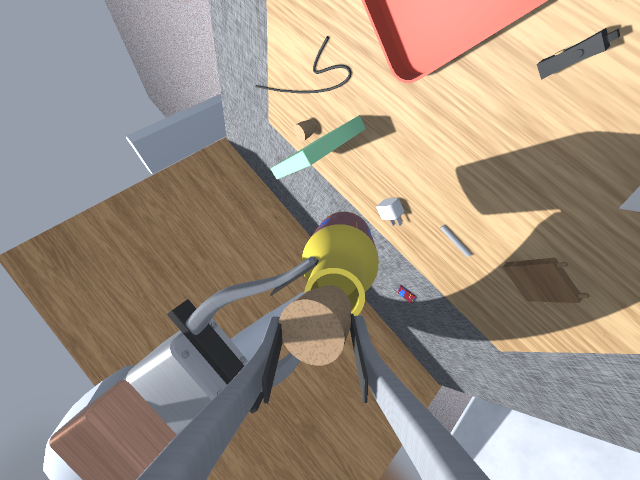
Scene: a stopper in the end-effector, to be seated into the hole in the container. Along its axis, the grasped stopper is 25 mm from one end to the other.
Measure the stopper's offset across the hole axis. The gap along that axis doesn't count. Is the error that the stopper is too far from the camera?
No
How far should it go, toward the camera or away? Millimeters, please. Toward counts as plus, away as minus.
-2.3 mm
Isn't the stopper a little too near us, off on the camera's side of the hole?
Yes
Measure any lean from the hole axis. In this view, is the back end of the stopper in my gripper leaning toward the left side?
Yes
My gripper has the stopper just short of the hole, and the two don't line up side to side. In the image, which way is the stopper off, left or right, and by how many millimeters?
Left, 0.8 mm
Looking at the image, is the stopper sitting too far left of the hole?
Yes
